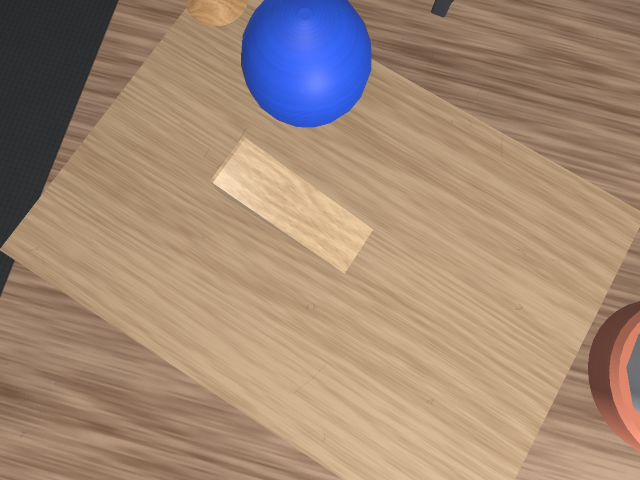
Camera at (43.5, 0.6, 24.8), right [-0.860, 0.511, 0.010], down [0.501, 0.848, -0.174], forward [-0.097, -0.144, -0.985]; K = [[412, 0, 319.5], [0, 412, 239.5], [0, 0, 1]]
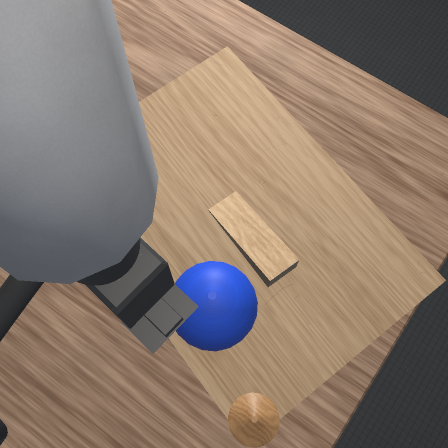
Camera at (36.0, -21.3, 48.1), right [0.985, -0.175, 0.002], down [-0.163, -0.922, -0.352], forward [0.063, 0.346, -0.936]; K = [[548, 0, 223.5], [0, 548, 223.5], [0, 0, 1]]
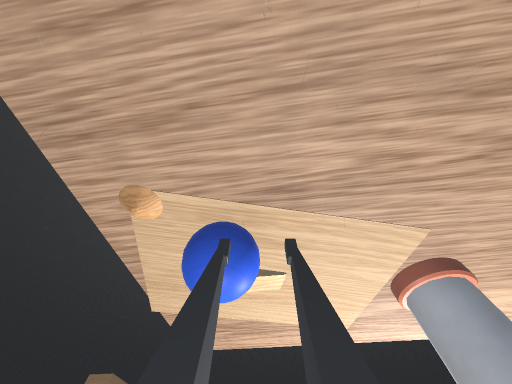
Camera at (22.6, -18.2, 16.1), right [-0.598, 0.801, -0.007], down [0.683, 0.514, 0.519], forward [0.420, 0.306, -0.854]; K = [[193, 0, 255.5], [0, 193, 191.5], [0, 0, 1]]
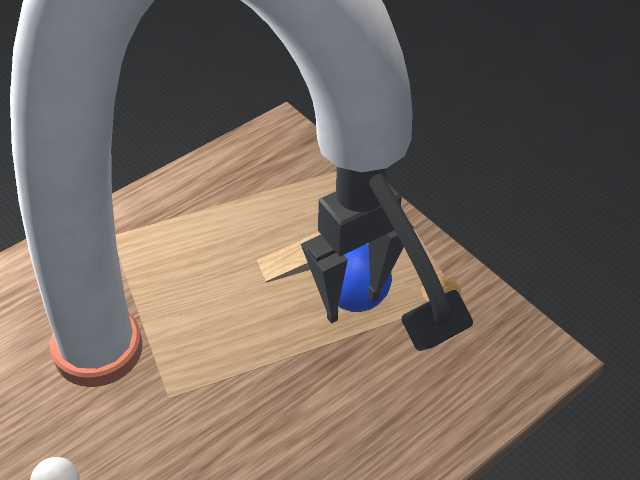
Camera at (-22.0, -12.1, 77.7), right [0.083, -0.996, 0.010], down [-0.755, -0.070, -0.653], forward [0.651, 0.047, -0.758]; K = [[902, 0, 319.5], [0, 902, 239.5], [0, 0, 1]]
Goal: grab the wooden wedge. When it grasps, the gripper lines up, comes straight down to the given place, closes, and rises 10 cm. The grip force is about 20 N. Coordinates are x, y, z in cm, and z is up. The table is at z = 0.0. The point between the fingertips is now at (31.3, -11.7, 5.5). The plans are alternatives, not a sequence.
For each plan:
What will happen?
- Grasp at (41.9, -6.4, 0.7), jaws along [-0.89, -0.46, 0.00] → It's held firmly, and lifts cleanly.
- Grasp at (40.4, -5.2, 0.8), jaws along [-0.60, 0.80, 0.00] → A finger hits the wooden wedge on the way in.
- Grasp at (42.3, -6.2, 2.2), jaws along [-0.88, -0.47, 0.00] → The fingers miss it, and close on air.
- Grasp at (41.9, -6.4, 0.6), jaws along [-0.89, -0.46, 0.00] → It's held firmly, and lifts cleanly.
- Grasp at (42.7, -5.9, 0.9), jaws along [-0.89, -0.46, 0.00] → A finger hits the wooden wedge on the way in.
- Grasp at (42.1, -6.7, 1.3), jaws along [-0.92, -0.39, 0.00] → It's held firmly, and lifts cleanly.
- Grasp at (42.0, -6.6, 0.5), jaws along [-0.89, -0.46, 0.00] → It's held firmly, and lifts cleanly.
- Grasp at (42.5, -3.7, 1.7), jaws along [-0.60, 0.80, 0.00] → The fingers miss it, and close on air.
